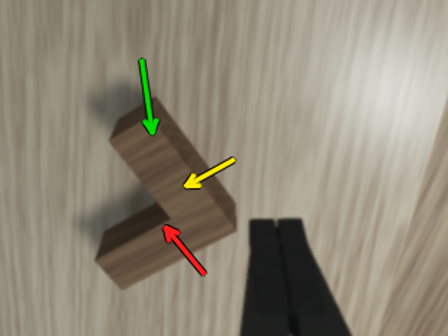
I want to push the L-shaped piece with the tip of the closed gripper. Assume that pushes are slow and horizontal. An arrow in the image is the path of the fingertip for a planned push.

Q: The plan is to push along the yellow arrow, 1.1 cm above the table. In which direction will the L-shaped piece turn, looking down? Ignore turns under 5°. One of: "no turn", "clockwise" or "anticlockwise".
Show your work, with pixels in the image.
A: The push goes from (233, 160) to (186, 185).
In the image, it goes mostly left.
The center of mass is at (165, 201).
The push's line passes through the center of mass.
Pushing left, through the center of mass, slides it with almost no turn.
Answer: no turn
